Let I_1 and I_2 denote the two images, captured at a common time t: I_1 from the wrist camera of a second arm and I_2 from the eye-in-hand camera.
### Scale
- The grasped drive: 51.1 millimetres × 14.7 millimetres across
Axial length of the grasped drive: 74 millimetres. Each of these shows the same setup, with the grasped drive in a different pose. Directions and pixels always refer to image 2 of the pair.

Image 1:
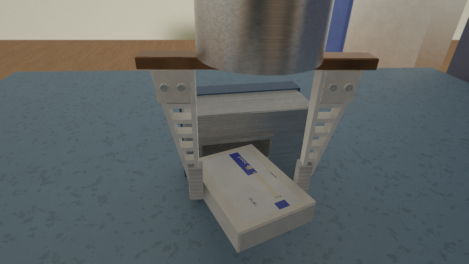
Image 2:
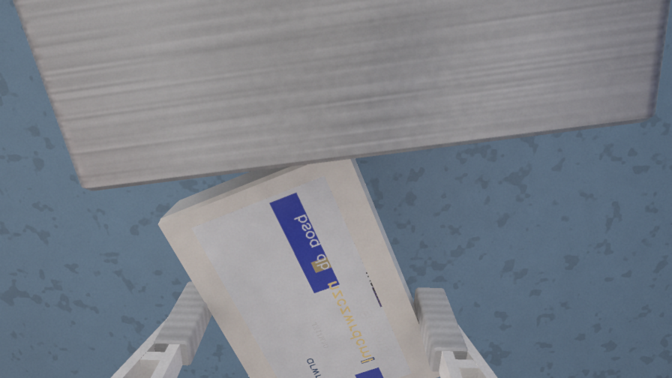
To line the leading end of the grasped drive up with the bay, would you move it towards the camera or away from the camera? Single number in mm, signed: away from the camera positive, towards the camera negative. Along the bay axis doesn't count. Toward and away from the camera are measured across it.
-2.9
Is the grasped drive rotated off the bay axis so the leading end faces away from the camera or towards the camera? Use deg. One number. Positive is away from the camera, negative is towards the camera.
4
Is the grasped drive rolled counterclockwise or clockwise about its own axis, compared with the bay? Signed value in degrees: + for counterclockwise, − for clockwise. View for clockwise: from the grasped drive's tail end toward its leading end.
0
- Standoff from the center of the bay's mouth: 6.9 mm

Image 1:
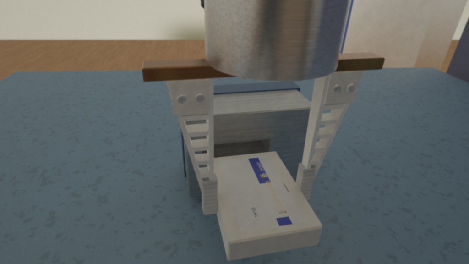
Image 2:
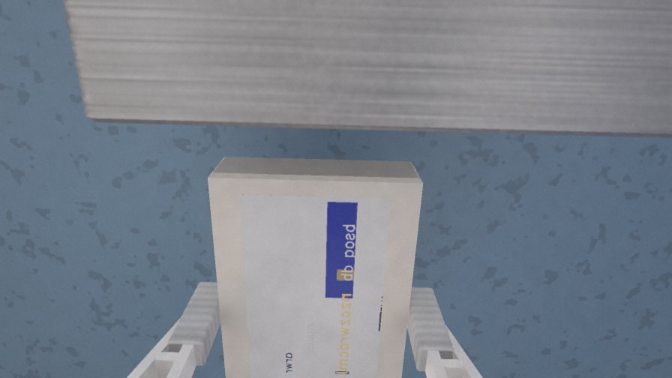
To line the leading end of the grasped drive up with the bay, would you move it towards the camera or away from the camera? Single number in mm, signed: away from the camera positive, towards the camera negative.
0.0
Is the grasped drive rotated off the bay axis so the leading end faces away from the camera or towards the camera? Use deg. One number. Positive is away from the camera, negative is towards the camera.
0
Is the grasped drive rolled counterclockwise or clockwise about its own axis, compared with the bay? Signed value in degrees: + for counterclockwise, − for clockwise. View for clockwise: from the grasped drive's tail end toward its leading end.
0
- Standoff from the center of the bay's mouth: 13.5 mm

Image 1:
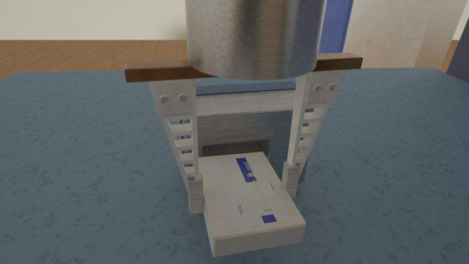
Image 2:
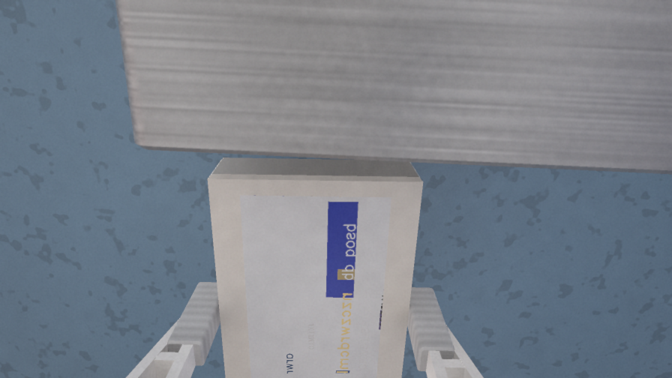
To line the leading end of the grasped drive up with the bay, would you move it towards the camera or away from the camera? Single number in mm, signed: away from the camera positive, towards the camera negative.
-1.7
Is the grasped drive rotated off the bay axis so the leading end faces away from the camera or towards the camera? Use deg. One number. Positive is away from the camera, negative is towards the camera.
1
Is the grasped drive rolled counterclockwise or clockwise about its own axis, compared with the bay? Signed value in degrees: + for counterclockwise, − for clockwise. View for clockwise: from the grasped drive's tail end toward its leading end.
-2
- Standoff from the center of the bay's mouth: 9.3 mm
